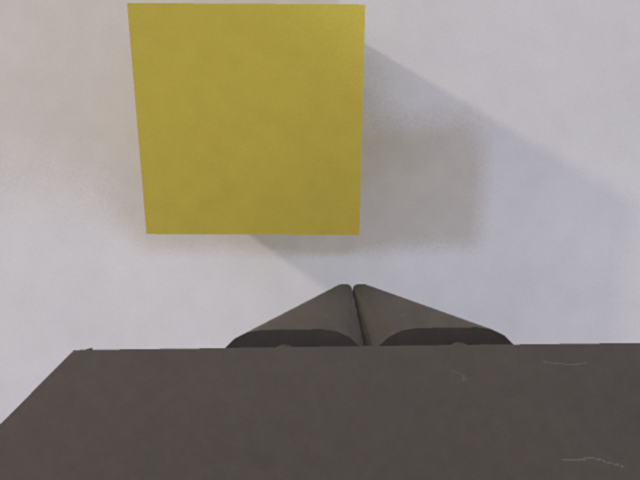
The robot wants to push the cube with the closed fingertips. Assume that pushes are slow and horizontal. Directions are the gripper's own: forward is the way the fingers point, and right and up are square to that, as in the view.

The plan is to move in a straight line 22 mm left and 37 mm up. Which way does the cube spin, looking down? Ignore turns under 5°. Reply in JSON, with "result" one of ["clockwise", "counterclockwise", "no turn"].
{"result": "no turn"}
